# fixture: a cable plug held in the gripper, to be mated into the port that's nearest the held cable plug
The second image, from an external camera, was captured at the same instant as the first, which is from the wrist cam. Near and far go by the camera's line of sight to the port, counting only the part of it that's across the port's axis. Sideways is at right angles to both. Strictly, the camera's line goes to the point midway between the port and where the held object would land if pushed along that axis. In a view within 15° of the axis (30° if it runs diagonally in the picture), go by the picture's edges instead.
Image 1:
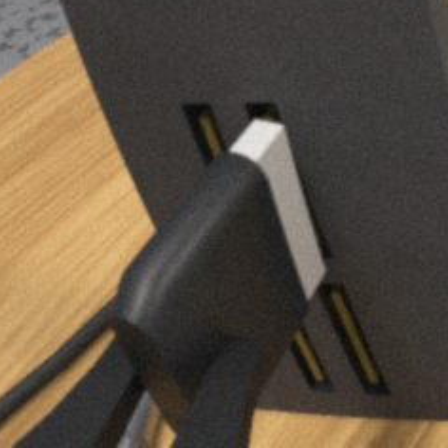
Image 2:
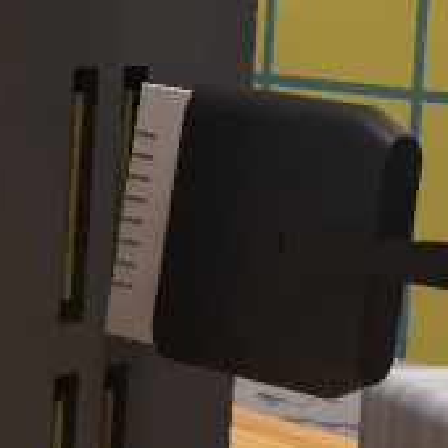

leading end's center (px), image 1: (291, 200)
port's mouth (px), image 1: (289, 185)
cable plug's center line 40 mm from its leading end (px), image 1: (169, 380)
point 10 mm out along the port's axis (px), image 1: (270, 225)
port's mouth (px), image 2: (128, 191)
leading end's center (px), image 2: (135, 208)
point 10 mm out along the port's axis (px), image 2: (192, 200)
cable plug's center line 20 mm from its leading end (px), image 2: (252, 232)
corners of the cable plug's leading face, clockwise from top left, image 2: (141, 82), (168, 86), (130, 333), (102, 332)
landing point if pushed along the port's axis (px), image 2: (127, 207)
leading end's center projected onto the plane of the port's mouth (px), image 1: (293, 195)
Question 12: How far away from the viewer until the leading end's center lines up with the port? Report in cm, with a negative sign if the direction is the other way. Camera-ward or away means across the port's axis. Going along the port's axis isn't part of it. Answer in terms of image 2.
-0.04
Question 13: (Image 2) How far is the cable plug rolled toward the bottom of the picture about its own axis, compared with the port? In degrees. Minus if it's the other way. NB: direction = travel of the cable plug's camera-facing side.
-6
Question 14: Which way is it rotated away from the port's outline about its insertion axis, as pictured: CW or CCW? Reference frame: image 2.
CW
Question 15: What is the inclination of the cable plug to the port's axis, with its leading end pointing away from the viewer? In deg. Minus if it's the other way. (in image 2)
9
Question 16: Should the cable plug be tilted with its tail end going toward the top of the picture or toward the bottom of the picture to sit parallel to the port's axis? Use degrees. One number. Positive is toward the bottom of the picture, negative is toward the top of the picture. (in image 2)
-3
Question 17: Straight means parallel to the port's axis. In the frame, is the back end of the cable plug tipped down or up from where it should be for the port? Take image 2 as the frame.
down
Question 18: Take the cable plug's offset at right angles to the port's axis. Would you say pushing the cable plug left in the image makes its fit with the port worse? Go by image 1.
No
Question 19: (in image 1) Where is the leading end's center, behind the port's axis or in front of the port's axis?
behind
